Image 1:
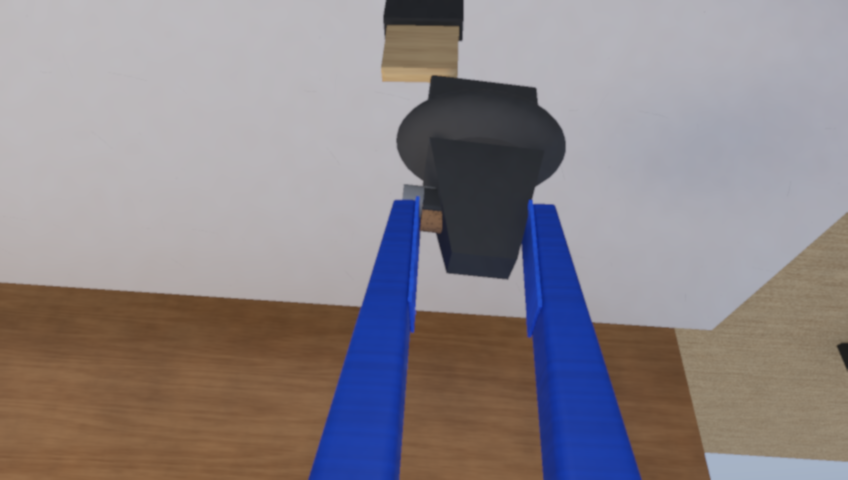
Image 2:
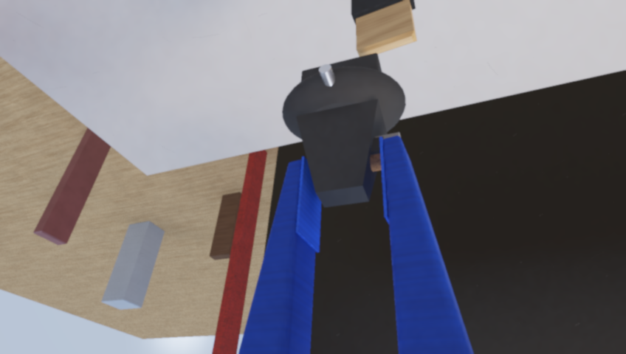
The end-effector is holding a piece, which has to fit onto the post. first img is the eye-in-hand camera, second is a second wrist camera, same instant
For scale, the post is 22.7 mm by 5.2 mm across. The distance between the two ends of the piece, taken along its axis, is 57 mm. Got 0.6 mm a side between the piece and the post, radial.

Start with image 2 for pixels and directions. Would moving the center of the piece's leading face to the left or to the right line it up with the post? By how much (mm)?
right, 17 mm
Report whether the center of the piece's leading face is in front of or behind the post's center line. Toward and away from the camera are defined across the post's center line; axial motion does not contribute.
behind
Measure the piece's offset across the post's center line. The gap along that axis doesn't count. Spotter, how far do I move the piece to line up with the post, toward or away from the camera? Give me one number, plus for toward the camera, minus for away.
+5 mm
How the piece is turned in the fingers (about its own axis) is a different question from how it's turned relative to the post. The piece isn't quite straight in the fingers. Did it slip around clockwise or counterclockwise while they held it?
It slipped around clockwise, 6 degrees.
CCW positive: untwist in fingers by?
+6°
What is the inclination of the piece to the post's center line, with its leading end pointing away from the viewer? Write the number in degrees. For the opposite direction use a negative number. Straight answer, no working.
0
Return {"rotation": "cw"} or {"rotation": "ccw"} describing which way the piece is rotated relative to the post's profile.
{"rotation": "cw"}
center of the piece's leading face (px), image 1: [480, 97]
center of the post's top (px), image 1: [419, 78]
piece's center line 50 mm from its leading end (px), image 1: [480, 240]
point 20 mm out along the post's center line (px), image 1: [415, 125]
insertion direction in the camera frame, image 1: [0.05, -0.82, 0.57]
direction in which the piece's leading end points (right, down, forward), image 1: [0.06, -0.82, 0.57]
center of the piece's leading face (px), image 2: [342, 73]
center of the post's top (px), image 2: [386, 47]
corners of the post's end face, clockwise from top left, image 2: [360, 53], [411, 36], [413, 41], [362, 58]
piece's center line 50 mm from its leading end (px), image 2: [342, 178]
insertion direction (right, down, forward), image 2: [0.05, -0.81, 0.58]
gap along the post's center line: 8 mm
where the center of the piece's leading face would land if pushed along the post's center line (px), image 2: [342, 61]
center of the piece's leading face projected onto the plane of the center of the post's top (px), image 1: [480, 80]
